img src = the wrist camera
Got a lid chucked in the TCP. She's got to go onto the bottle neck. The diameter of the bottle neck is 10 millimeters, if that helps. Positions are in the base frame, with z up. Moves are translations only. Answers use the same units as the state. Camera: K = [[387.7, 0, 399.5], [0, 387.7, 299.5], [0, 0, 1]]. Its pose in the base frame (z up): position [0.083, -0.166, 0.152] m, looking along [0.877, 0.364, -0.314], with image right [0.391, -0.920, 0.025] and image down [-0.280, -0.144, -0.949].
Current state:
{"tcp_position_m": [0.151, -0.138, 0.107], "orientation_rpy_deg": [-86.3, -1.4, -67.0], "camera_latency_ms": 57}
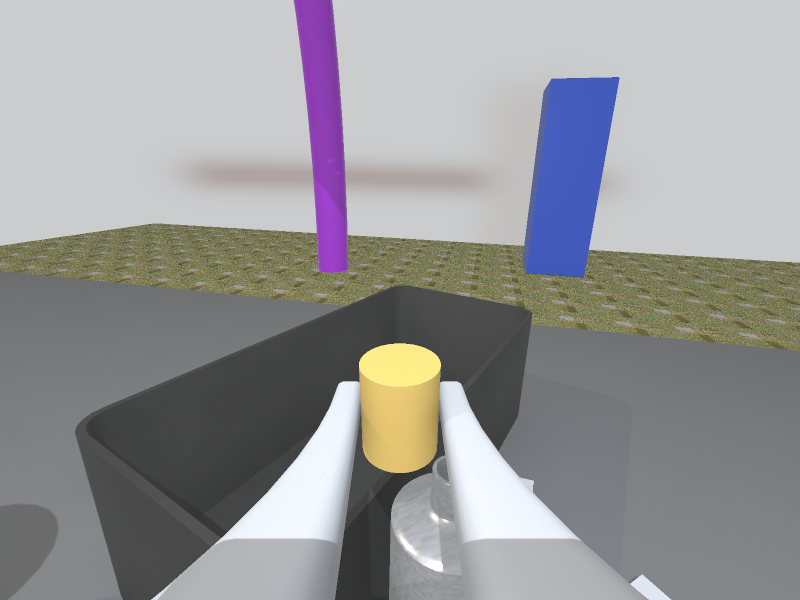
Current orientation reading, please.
[-86.3, -1.4, -67.0]

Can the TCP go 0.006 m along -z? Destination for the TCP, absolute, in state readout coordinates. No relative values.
[0.151, -0.138, 0.101]
